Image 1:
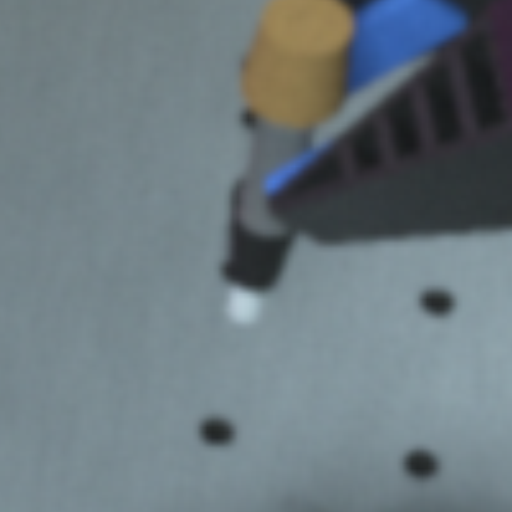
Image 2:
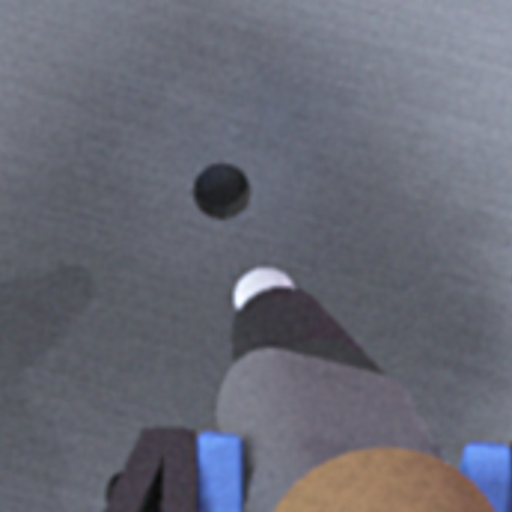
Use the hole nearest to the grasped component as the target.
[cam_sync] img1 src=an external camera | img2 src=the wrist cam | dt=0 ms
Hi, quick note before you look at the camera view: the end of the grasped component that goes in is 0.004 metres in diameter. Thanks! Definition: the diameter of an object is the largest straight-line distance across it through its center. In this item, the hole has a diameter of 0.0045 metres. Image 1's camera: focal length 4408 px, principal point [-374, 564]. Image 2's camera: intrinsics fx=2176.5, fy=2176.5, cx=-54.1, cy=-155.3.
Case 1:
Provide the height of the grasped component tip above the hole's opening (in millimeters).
23.2
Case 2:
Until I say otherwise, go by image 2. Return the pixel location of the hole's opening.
[221, 191]
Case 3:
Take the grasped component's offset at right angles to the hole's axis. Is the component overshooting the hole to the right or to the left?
right
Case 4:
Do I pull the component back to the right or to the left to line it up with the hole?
left
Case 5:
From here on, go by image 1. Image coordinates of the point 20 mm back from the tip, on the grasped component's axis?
[269, 200]
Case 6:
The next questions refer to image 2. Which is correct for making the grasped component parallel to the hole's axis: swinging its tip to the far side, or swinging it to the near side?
far side
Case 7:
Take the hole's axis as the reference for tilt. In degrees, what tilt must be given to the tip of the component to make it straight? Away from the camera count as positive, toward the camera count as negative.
+2°
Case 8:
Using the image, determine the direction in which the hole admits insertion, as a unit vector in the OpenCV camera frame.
[0.07, -0.12, 0.99]
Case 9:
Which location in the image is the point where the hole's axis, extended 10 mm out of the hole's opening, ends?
[229, 228]
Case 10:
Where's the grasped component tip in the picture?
[264, 296]
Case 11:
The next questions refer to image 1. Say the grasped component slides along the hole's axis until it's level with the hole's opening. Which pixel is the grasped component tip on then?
[220, 421]
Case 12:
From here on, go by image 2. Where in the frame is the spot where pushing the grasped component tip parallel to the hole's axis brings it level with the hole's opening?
[240, 200]
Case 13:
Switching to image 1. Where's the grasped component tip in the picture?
[245, 311]
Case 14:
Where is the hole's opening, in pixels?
[216, 431]
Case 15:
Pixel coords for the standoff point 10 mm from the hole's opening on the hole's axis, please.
[227, 385]
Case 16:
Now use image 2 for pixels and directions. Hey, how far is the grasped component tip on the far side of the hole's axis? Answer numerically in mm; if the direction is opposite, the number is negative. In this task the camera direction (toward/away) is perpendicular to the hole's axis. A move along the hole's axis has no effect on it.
1.0
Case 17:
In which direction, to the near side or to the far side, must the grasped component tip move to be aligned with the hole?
near side
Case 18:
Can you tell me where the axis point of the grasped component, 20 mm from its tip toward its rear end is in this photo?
[315, 414]
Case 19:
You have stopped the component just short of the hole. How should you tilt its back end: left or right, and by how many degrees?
Left, 4°
